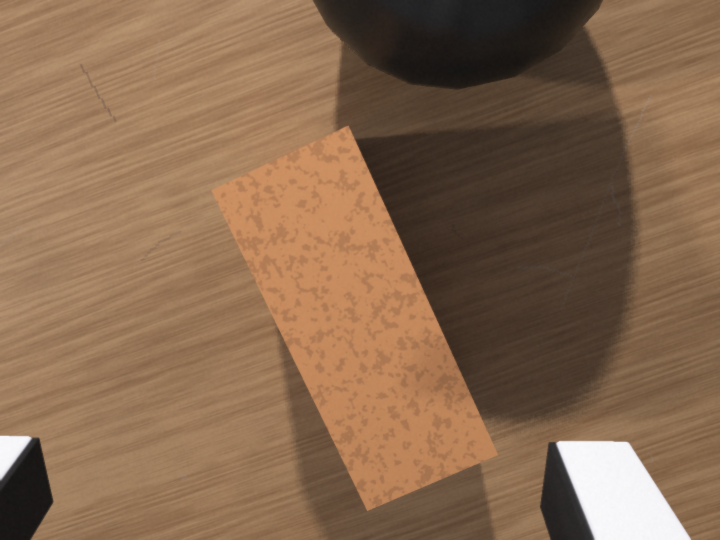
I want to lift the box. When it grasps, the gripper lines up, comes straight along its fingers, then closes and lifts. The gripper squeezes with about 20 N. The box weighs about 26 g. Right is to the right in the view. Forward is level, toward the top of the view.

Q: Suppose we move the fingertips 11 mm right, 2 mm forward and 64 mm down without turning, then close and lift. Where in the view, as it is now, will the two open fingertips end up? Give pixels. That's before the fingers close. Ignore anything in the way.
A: [223, 344] and [518, 346]

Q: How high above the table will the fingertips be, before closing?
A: 27 mm

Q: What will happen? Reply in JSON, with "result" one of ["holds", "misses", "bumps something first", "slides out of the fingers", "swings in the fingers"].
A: {"result": "holds"}
